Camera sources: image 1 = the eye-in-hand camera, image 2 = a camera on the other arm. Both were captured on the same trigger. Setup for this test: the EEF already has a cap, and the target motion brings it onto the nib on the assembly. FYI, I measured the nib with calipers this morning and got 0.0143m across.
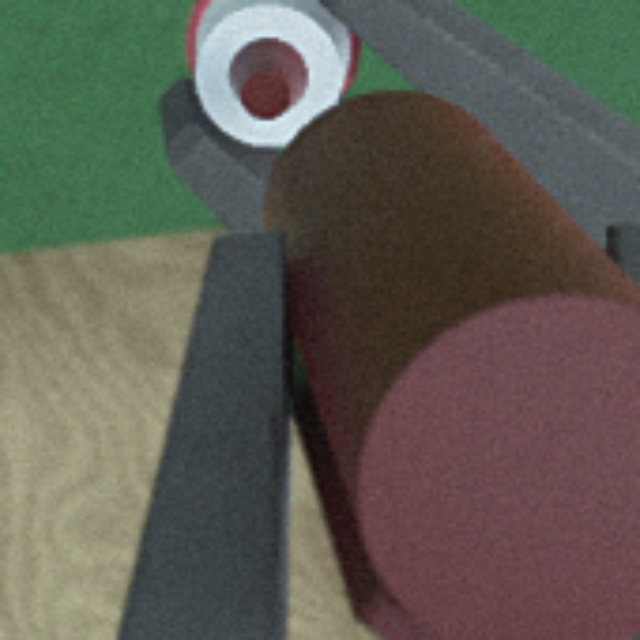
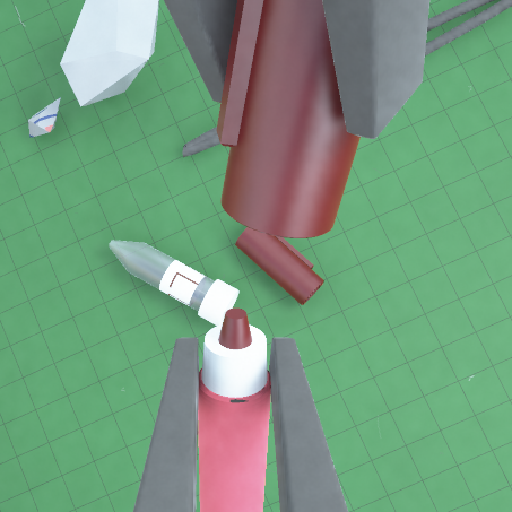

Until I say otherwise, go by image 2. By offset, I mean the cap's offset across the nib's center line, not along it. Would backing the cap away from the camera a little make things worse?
No

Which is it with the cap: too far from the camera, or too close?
Too close to the camera, 8.1 mm.

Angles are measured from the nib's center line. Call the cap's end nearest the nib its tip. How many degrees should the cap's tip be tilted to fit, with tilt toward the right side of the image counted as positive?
9°

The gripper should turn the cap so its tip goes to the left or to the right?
So the tip goes to the right.

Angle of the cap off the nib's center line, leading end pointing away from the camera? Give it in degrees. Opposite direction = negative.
1

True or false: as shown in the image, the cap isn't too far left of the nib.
True

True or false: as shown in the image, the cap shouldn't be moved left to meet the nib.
False

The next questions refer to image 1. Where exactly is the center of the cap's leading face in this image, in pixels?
(390, 216)

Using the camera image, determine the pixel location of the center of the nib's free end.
(265, 97)

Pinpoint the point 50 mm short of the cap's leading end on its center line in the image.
(538, 460)

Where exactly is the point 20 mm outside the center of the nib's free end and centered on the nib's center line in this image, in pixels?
(253, 170)

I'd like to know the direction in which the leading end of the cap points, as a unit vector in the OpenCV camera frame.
[-0.14, -0.27, 0.95]

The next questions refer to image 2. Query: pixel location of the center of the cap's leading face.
(277, 211)

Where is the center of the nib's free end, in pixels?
(236, 313)

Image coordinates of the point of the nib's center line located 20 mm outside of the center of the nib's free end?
(238, 221)

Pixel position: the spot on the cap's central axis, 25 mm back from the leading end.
(315, 50)

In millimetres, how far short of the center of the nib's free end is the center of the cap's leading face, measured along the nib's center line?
25.5 mm

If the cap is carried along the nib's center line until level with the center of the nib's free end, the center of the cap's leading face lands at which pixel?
(269, 337)

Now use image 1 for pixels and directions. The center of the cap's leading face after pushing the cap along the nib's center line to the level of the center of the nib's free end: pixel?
(386, 116)
